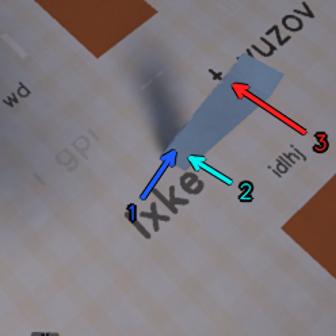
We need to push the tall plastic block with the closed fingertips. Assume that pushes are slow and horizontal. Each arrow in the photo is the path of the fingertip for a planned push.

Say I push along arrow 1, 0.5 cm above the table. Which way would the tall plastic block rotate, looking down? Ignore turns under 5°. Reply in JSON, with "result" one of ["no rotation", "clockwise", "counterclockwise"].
{"result": "clockwise"}
